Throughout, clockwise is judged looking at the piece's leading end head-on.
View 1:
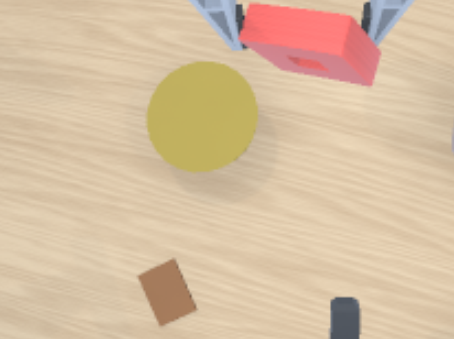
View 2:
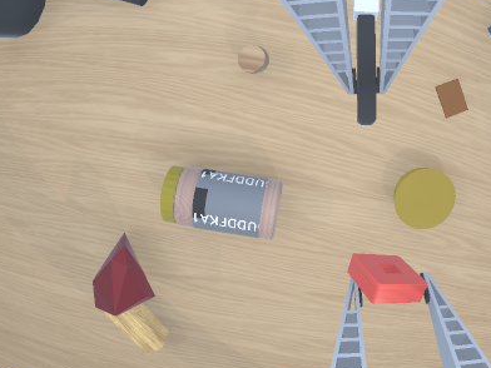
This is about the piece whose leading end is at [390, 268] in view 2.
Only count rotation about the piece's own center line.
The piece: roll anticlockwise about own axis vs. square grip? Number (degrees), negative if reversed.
22
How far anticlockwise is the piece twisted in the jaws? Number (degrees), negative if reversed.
22
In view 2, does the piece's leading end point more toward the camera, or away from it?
toward
